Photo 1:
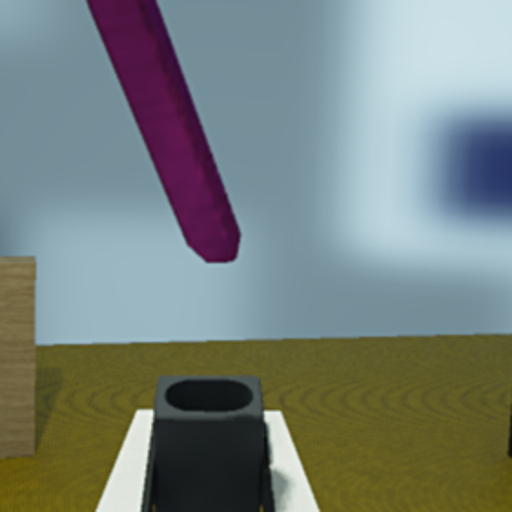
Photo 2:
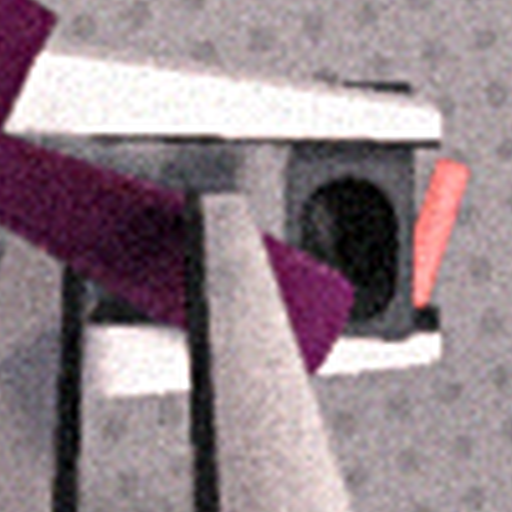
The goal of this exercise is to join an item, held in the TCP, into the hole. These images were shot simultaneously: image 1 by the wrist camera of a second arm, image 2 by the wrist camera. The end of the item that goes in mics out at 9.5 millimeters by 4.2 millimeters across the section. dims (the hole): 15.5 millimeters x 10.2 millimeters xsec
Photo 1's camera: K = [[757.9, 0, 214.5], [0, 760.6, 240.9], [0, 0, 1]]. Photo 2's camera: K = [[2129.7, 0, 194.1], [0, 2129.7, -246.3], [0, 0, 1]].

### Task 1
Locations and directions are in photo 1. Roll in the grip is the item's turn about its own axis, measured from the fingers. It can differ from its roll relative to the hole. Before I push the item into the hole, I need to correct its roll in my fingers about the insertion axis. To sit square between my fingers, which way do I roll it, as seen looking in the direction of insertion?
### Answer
Counterclockwise
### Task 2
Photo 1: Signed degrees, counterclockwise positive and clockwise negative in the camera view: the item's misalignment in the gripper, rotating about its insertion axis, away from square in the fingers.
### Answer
-27°
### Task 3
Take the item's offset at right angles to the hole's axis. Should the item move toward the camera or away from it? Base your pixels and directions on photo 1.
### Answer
away
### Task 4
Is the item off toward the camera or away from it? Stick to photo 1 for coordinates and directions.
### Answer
toward
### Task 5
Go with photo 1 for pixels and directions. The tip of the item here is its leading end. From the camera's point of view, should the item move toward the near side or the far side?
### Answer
Toward the far side.
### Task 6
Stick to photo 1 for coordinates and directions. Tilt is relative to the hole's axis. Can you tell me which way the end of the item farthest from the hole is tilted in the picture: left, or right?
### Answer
Left
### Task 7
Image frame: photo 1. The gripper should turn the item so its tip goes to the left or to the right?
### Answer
So the tip goes to the left.
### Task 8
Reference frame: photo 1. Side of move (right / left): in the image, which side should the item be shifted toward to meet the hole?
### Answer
Left
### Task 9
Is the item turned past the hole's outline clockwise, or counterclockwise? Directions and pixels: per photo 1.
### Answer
clockwise
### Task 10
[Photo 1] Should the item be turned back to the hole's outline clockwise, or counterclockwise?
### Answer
counterclockwise
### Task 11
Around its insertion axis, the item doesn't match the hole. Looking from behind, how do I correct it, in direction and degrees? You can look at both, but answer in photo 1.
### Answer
Counter-clockwise by 22°
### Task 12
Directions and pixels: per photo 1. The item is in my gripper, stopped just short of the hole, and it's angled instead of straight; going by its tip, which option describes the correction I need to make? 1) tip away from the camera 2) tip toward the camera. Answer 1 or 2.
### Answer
2
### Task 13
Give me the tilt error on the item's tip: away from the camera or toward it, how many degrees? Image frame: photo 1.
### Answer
Away from the camera, 12°
